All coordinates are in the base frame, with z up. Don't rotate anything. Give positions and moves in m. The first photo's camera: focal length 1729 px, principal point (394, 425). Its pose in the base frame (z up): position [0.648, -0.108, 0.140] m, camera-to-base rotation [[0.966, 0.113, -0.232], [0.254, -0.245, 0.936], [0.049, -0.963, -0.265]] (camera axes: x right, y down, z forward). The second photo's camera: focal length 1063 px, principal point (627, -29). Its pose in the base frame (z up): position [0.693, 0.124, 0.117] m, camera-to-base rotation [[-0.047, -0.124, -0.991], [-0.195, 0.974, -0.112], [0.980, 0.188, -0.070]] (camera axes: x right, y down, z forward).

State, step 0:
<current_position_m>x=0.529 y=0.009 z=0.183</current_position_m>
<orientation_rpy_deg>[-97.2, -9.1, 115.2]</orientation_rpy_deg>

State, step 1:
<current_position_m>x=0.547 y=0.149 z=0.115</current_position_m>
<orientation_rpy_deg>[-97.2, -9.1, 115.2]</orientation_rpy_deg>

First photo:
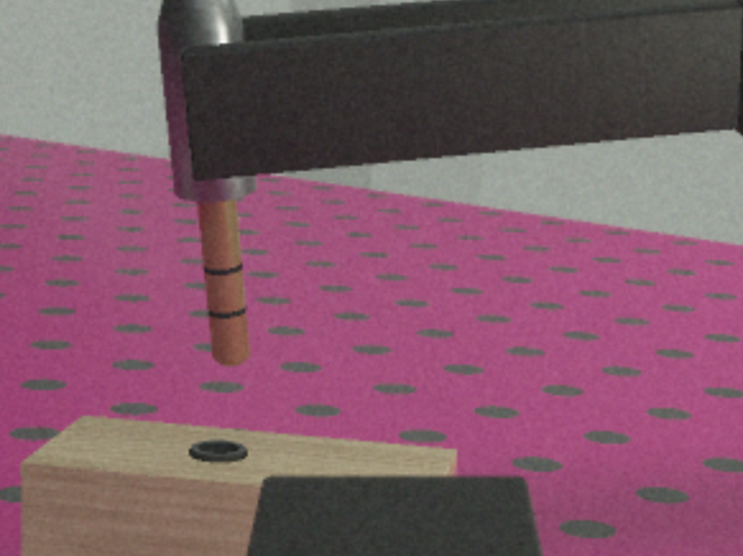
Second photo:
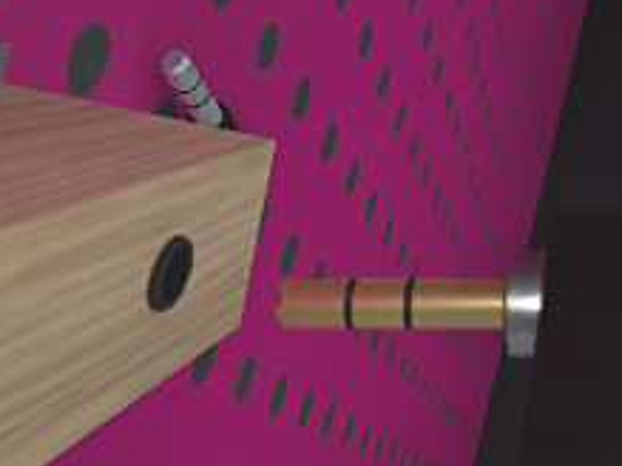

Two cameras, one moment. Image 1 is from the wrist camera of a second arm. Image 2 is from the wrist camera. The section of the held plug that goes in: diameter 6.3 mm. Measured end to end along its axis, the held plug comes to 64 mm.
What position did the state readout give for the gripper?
x=0.547 y=0.149 z=0.115
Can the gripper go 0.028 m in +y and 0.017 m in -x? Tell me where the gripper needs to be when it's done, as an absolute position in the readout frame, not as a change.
x=0.530 y=0.177 z=0.115
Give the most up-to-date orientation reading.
[-97.2, -9.1, 115.2]
